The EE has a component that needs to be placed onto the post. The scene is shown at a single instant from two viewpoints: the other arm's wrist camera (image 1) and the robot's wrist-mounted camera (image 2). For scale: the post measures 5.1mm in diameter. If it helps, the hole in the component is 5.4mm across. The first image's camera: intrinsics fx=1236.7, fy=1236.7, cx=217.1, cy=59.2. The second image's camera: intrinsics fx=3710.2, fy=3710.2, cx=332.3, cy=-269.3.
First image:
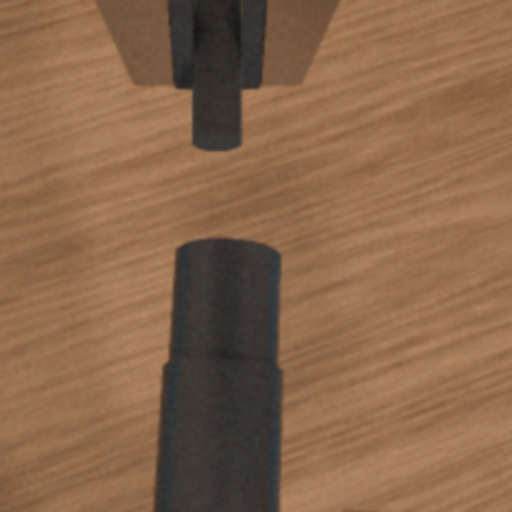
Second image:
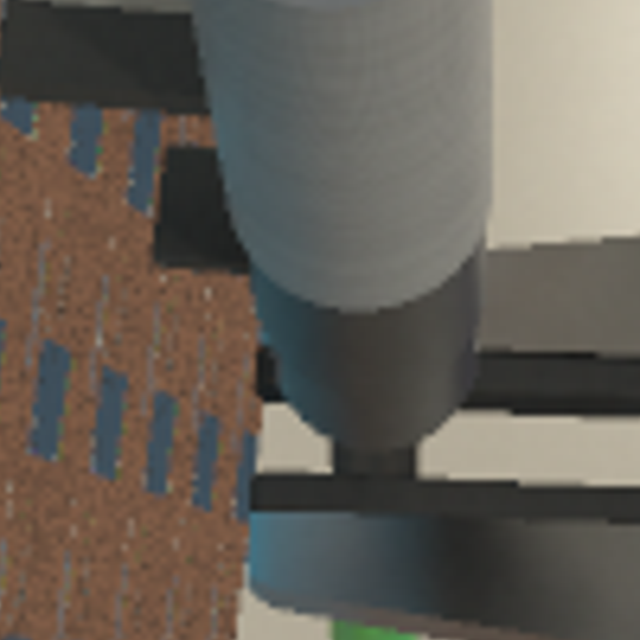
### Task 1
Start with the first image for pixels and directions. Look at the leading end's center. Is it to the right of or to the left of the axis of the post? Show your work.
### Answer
Leading end at [228, 251], post at [217, 142]
Gap along the axis ≈ 11.4 mm
Pushed straight on, it lands at [228, 142]
Its miss has a component of 11.3 px to the right
Scale that way ≈ 9.94 px/mm
Offset = 11.3 / 9.94 = 1.1 mm
Final answer: Right

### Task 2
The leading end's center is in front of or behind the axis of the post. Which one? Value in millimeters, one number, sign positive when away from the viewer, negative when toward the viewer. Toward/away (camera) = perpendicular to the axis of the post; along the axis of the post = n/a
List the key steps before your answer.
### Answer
The first image: leading end at [228, 251], post at [217, 142]
The second image: leading end at [376, 352], post at [375, 388]
Let g be the gap along the axis, d the offset away from the first image's camera, and s the offset to the right in the first image
s ≈ 1.1 mm
In the first image it looks 10.5 mm out along the axis: 0.93 g + 0.37 d = 10.5
In the second image it looks 0.0 mm across the axis (right is positive): -1.0 d - 0.03 s = 0.0
Solving: g = 11.3 mm, d = 0.0 mm
Final answer: 0.0

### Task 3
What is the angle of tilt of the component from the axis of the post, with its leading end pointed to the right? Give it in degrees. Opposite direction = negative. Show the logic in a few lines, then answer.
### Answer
Leading end at [228, 251]
20 mm back along its center line: [218, 468]
If it were straight, that would be at [228, 468]
The difference has a component of 9.9 px to the left
At about 11.14 px/mm, that's 9.9 / 11.14 = 0.9 mm
Its rear end leans asin(0.9 / 20) = 3° that way, so its leading end points to the right
Final answer: +3

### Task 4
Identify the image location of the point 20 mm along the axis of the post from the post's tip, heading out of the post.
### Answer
[216, 341]

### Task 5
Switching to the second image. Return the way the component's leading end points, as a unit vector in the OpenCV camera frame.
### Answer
[0.04, 0.46, 0.89]

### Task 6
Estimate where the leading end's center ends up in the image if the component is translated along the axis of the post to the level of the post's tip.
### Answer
[376, 409]
